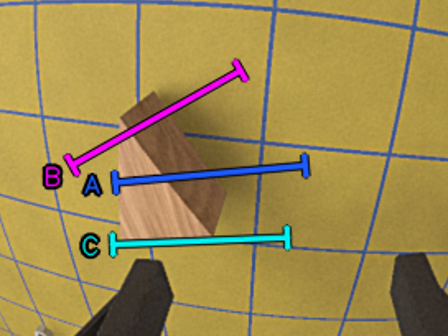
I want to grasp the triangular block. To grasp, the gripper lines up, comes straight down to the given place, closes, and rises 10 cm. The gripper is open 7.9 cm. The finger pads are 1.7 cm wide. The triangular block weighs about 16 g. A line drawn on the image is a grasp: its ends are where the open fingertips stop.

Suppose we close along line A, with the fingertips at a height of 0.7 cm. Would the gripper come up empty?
No.
